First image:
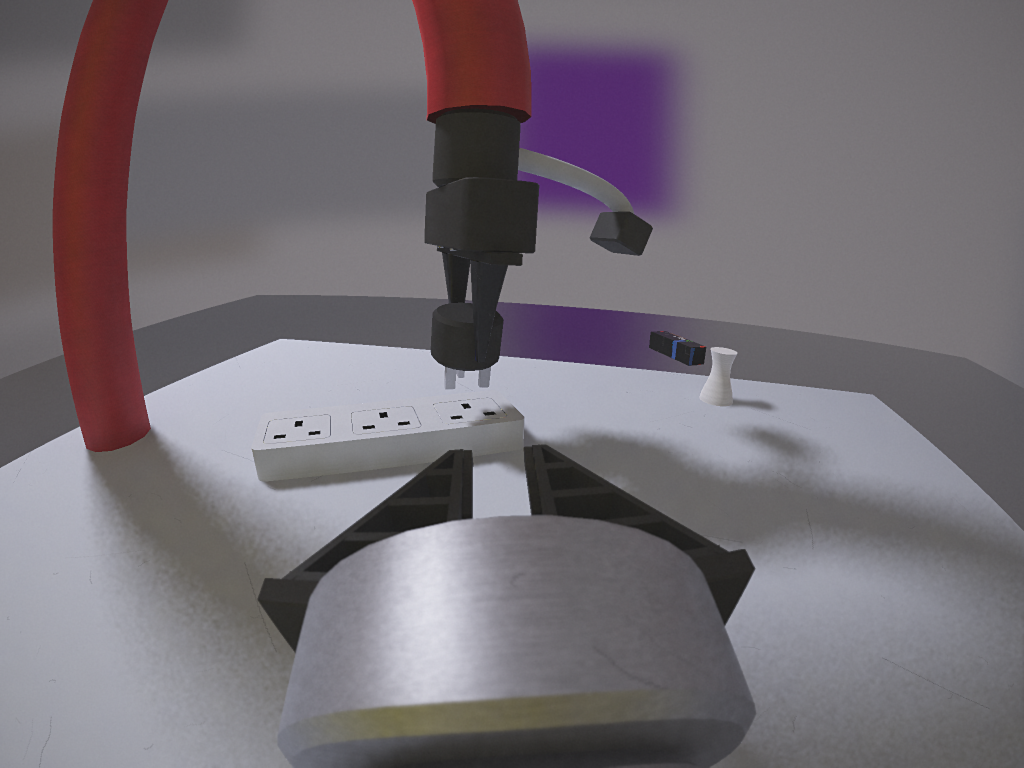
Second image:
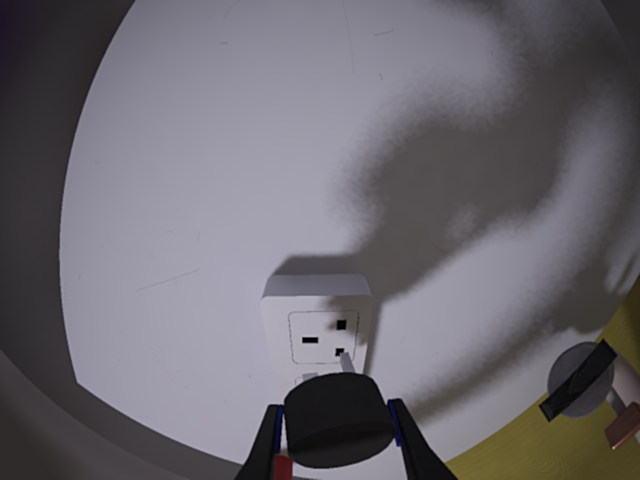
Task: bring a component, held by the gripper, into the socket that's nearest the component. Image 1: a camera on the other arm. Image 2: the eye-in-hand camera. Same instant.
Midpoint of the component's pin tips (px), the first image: [462, 380]
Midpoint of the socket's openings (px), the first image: [469, 410]
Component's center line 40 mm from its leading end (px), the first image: [467, 321]
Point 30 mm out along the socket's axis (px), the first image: [468, 366]
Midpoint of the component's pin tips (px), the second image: [324, 373]
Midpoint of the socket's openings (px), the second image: [323, 340]
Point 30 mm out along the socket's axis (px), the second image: [326, 382]
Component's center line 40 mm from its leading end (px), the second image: [341, 440]
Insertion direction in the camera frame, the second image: [-0.02, -0.40, 0.91]
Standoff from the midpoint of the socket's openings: 20.7 mm
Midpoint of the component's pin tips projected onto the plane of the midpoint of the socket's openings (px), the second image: [323, 345]
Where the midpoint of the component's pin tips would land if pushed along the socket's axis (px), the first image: [463, 410]

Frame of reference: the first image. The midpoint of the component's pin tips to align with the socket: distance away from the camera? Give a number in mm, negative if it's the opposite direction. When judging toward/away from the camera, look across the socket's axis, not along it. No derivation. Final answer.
0.7

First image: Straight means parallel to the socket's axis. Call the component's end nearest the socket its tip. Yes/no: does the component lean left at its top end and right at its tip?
no

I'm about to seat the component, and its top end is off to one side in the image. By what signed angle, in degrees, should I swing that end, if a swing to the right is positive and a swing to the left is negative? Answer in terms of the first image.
-4°

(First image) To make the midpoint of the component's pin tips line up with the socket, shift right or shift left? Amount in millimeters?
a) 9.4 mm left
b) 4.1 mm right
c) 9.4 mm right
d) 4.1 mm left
b

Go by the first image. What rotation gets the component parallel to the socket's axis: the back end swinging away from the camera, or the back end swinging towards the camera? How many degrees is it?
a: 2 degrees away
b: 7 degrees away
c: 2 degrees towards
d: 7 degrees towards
b
